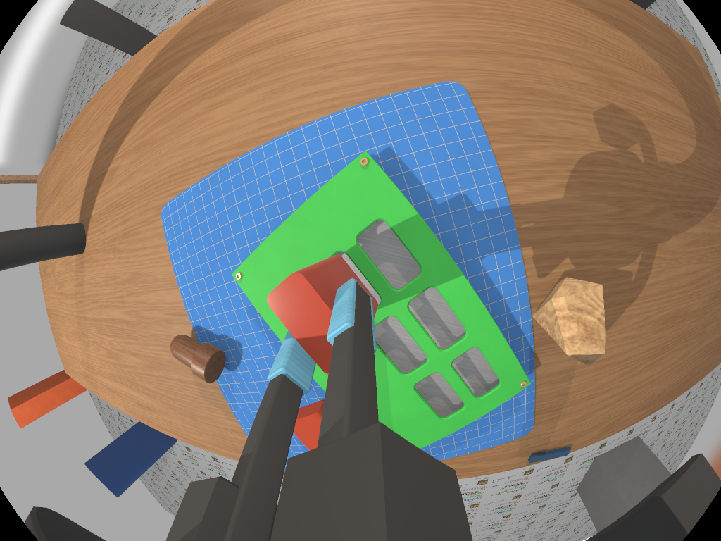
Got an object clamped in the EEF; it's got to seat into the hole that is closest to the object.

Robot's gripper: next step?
It's lined up and straight, so push it straight in.
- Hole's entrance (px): (349, 285)
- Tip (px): (347, 288)
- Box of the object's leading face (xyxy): [314, 252, 380, 323]
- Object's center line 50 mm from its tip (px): (323, 315)
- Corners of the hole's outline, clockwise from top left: (316, 269), (341, 248), (383, 302), (357, 320)
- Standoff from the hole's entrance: 10.1 mm
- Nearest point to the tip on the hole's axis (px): (346, 289)
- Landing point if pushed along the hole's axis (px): (350, 285)
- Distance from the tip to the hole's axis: 0.6 mm
